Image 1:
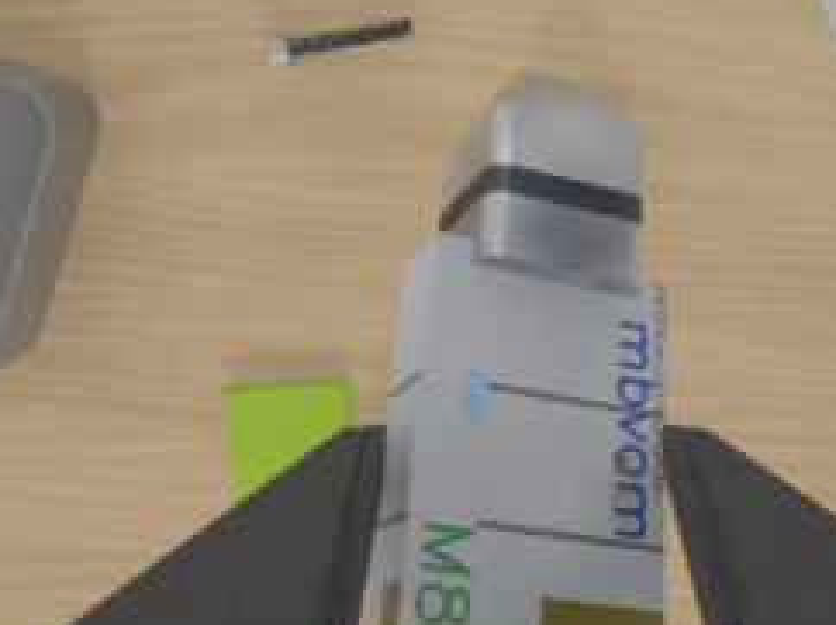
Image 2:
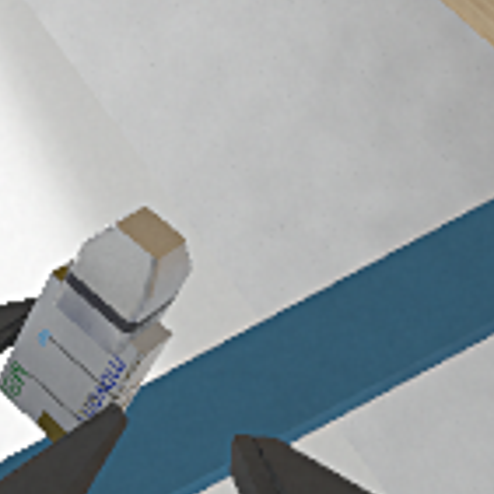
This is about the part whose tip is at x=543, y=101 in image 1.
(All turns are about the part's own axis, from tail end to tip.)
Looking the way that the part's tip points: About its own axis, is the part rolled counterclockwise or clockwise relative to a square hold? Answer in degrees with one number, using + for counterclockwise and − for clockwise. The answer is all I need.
-22
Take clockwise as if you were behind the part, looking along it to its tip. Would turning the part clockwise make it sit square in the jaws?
No
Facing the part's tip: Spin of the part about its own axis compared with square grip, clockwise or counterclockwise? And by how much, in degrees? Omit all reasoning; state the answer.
Counterclockwise, 22°
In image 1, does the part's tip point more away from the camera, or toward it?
Away
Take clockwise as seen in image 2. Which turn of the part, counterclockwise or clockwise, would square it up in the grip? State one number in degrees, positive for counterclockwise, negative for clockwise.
-22
